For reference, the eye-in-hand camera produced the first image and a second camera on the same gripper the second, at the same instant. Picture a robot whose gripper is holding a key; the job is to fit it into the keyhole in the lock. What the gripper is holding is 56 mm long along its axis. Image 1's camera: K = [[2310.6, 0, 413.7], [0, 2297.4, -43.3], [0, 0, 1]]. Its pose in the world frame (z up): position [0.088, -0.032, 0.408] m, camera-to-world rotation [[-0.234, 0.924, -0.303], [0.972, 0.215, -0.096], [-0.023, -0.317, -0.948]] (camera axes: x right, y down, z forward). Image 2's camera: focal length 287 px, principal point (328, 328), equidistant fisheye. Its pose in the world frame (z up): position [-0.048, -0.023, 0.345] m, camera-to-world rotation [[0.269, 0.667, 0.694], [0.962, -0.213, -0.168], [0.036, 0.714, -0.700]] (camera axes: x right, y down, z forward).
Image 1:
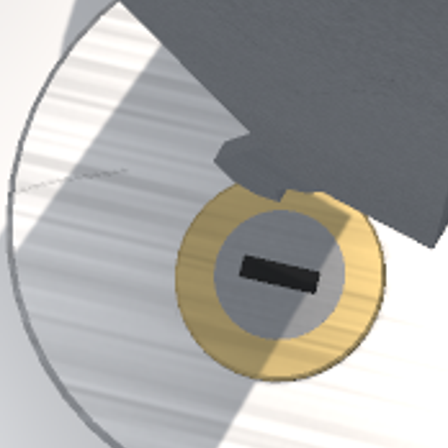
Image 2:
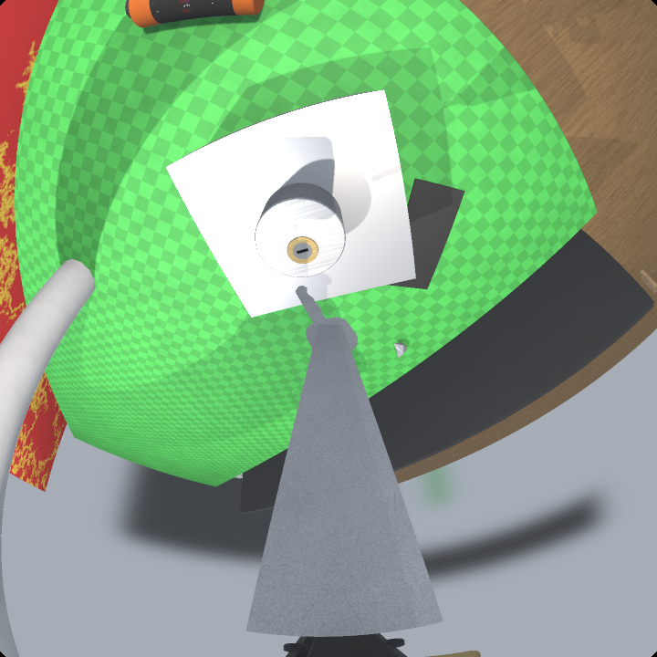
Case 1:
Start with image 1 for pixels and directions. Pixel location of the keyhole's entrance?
(279, 274)
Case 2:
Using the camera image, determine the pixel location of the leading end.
(248, 177)
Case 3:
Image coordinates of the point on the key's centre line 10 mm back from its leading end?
(278, 169)
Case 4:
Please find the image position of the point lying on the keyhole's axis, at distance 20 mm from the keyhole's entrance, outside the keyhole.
(263, 236)
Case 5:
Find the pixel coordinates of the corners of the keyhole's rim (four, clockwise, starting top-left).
(244, 254), (321, 272), (315, 294), (238, 276)
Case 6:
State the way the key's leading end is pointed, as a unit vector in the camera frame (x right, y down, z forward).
[-0.31, 0.15, 0.94]
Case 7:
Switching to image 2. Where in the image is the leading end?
(300, 287)
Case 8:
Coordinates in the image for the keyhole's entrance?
(302, 251)
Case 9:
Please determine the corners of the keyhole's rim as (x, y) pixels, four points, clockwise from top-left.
(296, 251), (307, 248), (308, 250), (297, 254)
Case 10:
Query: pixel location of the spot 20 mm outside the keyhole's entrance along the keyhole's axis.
(301, 266)
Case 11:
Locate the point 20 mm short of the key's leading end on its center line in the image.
(312, 306)
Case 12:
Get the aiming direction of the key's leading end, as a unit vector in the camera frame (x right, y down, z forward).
[-0.40, -0.63, 0.66]
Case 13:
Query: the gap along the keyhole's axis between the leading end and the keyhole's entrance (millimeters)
44.1
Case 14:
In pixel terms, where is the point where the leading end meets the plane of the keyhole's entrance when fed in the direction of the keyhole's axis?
(303, 250)
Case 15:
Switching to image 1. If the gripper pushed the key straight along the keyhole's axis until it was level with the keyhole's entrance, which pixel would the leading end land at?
(286, 270)
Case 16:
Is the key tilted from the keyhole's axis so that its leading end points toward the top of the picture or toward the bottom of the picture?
up
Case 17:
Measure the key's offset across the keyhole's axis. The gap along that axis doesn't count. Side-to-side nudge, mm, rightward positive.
-0.7 mm
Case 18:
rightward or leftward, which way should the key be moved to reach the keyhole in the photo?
leftward
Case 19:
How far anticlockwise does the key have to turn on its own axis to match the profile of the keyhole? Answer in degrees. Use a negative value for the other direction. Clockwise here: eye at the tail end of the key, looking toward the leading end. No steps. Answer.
15
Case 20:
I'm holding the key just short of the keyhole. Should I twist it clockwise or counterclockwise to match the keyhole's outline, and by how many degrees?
Counterclockwise, 15 degrees.
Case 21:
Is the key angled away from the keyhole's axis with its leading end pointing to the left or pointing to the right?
left
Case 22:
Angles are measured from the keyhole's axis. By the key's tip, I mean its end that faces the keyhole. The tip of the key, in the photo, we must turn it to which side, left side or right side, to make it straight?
right
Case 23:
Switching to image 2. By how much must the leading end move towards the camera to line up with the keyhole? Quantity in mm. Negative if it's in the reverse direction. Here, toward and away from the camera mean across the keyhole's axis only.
-0.8
